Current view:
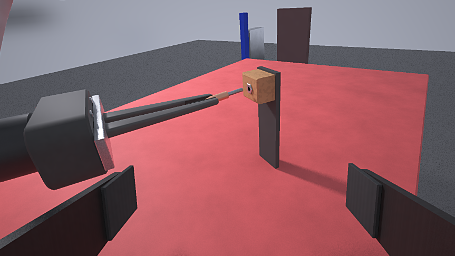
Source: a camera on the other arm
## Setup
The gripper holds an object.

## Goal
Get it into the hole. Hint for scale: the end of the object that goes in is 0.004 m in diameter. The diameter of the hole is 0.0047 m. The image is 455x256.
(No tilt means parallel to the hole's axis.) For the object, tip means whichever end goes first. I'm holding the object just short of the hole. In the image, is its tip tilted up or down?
Up

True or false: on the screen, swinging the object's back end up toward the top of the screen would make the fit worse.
False

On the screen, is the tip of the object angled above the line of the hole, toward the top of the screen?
Yes

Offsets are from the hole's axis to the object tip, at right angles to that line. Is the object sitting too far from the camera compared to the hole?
Yes

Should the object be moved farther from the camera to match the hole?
No
